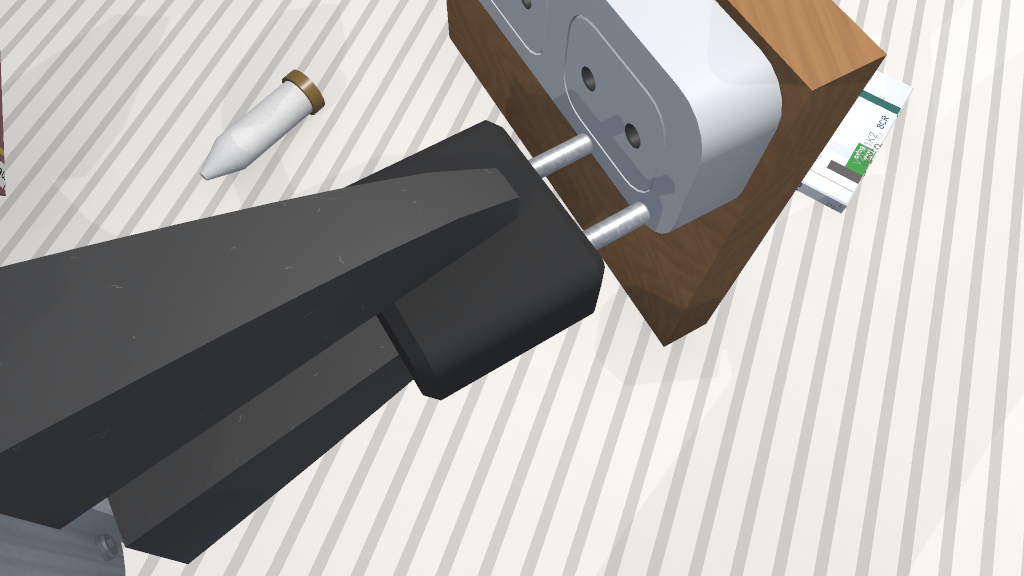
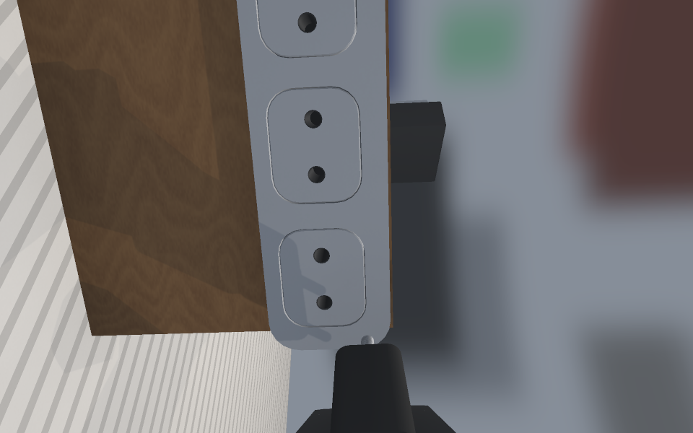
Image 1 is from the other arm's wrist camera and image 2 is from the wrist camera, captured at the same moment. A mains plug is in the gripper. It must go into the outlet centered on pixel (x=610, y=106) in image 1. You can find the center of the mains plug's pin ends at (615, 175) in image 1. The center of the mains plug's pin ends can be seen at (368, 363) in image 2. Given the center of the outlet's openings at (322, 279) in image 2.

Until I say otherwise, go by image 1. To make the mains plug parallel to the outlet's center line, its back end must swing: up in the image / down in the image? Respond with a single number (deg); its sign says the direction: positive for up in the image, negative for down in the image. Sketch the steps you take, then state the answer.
Tip at (615, 175)
30 mm back along its center line: (483, 245)
If it were straight, that would be at (480, 240)
The difference has a component of 5.3 px down in the image
At about 5.39 px/mm, that's 5.3 / 5.39 = 1.0 mm
Its back end leans asin(1.0 / 30) = 2° that way, so its tip points up in the image
Final answer: 2
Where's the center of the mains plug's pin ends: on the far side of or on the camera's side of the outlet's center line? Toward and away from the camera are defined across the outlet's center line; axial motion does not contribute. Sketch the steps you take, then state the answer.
Image 1: tip at (615, 175), outlet at (610, 106)
Image 2: tip at (368, 363), outlet at (322, 279)
Let g be the gap along the axis, d the offset away from image 1's camera, and s the offset downward in image 1
s ≈ 13.6 mm
In image 1 it looks 3.9 mm out along the axis: 0.9 g + 0.43 d - 0.02 s = 3.9
In image 2 it looks 21.0 mm across the axis (right is positive): -0.96 d - 0.29 s = 21.0
Solving: g = 17.0 mm, d = -26.0 mm
Final answer: camera's side
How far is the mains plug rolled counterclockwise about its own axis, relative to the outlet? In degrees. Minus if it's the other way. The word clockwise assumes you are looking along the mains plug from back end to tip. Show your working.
Across its tip, its midline runs from (582, 135) to (651, 218)
Matched to the outlet, that would run from (582, 134) to (650, 219)
So it's rolled about 1° counterclockwise
Final answer: 1
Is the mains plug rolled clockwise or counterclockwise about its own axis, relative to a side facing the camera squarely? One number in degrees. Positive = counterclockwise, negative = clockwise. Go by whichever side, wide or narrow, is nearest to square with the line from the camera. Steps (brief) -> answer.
Across its tip, its midline runs from (582, 135) to (651, 218)
Square to the camera, that would run from (588, 122) to (642, 228)
So it's rolled about 27° counterclockwise
Final answer: 27
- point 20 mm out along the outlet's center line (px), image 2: (318, 304)
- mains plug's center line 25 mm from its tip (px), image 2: (371, 417)
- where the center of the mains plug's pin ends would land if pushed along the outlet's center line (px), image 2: (367, 337)
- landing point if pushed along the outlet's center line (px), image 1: (687, 141)
